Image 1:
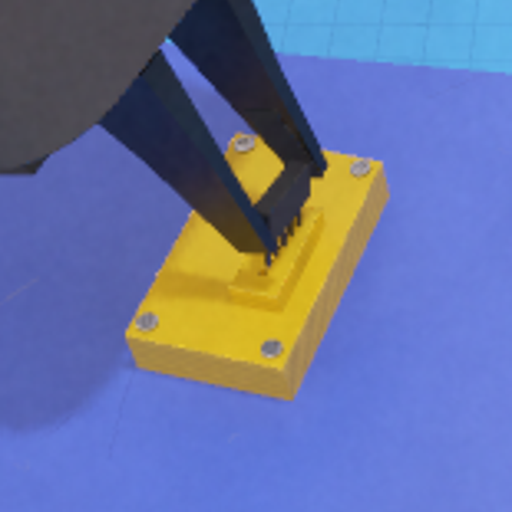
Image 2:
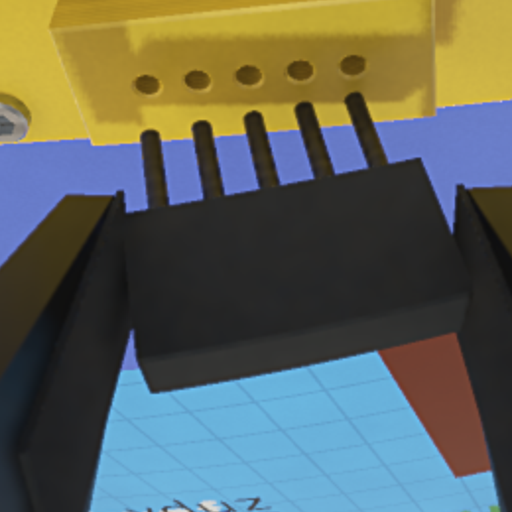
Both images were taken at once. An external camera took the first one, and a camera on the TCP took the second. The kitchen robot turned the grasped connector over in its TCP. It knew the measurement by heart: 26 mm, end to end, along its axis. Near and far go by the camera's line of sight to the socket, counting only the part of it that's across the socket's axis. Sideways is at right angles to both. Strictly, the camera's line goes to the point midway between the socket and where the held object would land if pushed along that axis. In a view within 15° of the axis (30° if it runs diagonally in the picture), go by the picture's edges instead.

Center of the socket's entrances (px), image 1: (275, 247)
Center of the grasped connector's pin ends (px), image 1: (283, 245)
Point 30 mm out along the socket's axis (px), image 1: (258, 191)
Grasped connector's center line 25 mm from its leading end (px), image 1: (280, 188)
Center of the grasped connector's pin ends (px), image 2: (252, 117)
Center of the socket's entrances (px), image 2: (248, 77)
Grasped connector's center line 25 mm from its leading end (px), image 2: (308, 339)
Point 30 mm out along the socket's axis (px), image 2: (236, 349)
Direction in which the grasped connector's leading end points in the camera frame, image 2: [-0.18, -0.63, 0.76]
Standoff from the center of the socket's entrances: 2.3 mm
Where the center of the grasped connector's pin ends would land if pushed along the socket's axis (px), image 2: (253, 101)
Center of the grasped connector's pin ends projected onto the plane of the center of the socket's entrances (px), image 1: (285, 249)

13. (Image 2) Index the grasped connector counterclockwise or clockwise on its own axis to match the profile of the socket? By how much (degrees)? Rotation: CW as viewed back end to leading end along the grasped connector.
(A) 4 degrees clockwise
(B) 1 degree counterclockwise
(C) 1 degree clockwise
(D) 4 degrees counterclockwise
D

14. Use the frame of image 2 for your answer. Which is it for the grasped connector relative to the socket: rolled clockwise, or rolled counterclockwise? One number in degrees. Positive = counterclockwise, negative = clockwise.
-4

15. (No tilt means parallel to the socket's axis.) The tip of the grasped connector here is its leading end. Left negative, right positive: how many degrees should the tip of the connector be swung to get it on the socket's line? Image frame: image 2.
11°

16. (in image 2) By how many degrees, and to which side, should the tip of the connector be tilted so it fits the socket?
11° to the right

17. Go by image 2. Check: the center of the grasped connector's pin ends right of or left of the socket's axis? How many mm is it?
Right, 0.6 mm

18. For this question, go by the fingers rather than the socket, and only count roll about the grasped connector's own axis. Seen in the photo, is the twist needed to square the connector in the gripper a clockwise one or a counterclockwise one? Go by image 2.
It's a clockwise twist.

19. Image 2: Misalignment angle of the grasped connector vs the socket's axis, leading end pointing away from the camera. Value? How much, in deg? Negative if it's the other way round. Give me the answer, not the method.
-1

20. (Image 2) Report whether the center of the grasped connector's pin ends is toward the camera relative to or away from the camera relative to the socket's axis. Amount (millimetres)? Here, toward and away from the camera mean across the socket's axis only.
Away, 3.2 mm

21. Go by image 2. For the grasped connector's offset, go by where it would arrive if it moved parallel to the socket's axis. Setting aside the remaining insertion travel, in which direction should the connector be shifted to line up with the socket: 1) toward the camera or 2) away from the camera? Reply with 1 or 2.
1

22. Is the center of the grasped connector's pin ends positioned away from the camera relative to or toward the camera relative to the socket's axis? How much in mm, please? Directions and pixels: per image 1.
Toward, 1.9 mm

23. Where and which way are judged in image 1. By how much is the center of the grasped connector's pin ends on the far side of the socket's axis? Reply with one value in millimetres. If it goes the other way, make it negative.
-1.9
